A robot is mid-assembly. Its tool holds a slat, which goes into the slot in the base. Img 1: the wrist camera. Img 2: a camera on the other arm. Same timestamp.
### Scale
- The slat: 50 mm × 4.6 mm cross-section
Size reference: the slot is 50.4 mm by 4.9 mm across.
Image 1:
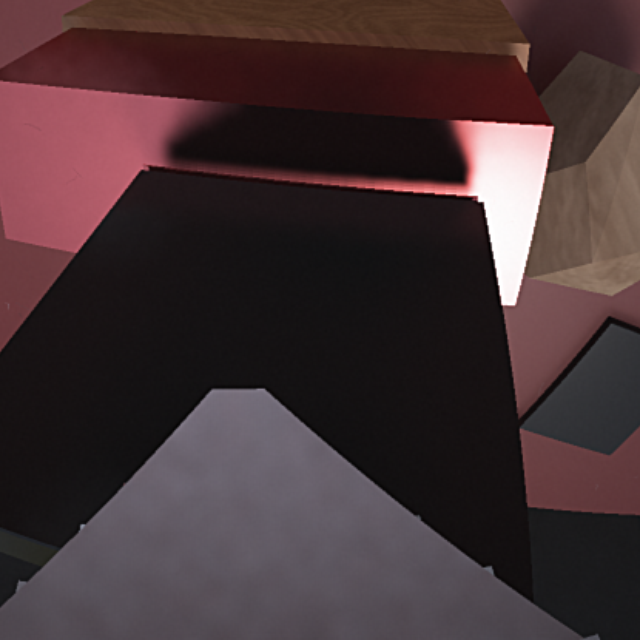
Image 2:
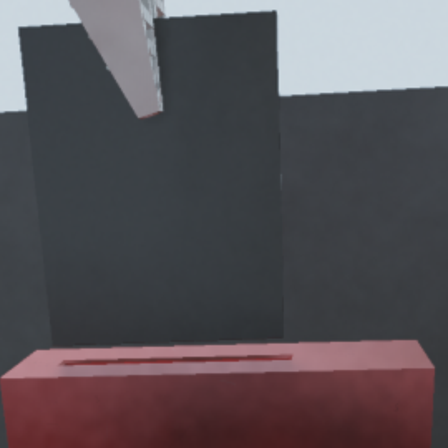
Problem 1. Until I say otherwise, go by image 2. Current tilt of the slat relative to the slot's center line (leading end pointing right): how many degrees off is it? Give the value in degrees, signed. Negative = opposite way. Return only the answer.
0.3
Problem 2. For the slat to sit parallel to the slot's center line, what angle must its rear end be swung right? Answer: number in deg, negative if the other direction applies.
0.3
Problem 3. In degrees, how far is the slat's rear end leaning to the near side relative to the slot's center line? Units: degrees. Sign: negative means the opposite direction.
-1.0
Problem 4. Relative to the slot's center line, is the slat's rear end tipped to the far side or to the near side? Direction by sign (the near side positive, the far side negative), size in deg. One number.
-1.0
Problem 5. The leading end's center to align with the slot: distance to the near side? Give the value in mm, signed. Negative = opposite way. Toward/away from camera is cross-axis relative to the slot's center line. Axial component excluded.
-2.5
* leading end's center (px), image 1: x=307, y=201
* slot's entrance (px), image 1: x=305, y=200
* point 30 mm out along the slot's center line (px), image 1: x=266, y=325
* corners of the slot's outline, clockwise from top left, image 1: x=146, y=168, x=473, y=199, x=468, y=228, x=148, y=195
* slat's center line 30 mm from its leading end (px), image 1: x=268, y=339
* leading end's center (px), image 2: x=168, y=340
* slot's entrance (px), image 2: x=175, y=360
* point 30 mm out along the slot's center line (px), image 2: x=166, y=216
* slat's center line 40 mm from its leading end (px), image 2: x=155, y=139
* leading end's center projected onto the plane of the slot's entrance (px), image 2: x=169, y=362
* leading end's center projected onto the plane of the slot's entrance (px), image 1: x=312, y=185
